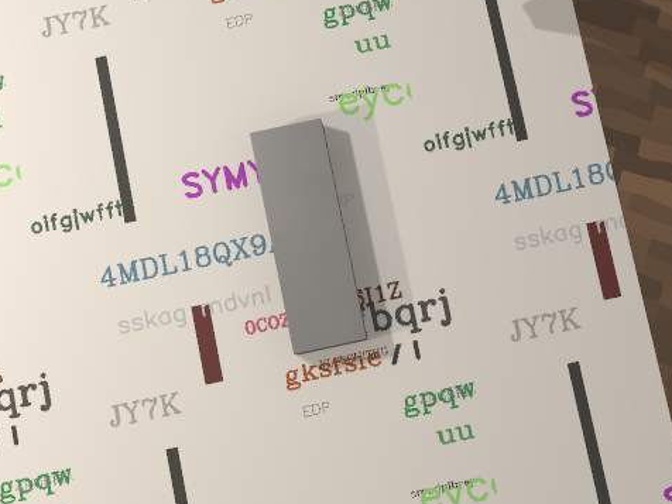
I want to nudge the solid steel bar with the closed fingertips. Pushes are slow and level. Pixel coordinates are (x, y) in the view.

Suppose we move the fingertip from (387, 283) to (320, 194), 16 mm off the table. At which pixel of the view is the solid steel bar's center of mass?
(308, 236)

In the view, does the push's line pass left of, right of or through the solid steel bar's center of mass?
Right of it

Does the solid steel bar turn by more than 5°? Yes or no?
Yes
